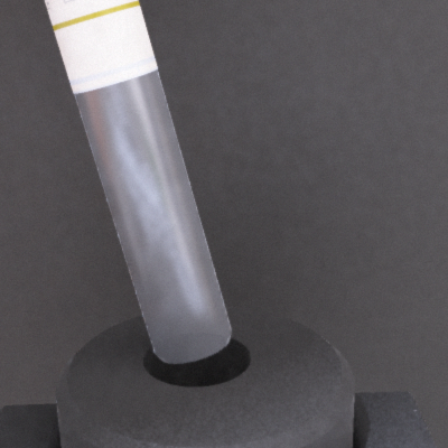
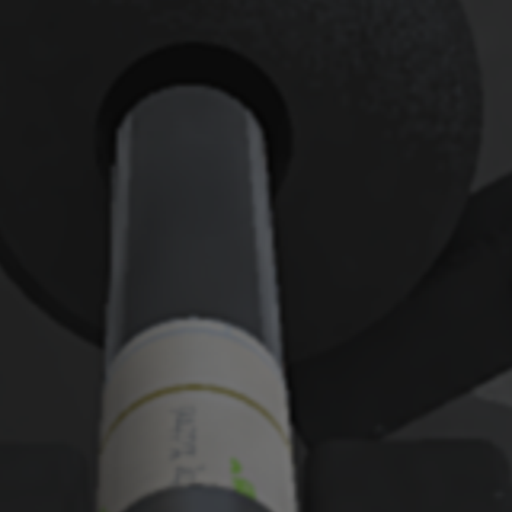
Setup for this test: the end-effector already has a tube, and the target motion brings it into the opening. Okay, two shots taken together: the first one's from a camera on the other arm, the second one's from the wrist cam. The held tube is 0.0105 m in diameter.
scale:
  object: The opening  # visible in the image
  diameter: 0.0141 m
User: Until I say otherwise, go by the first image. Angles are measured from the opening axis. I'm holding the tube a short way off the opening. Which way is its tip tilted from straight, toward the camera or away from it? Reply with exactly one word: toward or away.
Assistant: toward
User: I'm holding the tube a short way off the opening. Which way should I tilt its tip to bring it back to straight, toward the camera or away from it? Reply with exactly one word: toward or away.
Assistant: away
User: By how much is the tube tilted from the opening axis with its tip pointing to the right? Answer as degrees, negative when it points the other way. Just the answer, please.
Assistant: 13
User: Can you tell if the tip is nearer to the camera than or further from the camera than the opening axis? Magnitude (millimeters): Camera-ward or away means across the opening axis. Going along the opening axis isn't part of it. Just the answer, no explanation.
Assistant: further, 0.4 mm
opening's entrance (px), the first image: (196, 358)
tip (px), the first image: (194, 347)
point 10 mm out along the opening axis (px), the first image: (193, 289)
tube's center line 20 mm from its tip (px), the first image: (151, 202)
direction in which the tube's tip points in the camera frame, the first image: [0.27, 0.93, 0.25]
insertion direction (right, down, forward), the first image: [0.05, 0.92, 0.40]
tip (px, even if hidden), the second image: (189, 149)
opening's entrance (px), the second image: (193, 140)
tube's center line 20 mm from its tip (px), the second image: (192, 278)
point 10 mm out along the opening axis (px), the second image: (195, 162)
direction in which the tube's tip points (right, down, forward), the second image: [0.06, -0.38, 0.92]
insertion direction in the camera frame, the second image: [0.05, -0.12, 0.99]
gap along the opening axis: 1.4 mm
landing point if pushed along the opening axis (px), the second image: (189, 146)
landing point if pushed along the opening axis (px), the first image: (195, 356)
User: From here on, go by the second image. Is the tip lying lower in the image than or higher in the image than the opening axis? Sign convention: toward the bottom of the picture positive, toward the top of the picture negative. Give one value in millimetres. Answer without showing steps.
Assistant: 0.4
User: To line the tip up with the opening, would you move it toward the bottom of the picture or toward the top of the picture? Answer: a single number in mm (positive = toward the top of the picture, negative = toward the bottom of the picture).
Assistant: 0.4
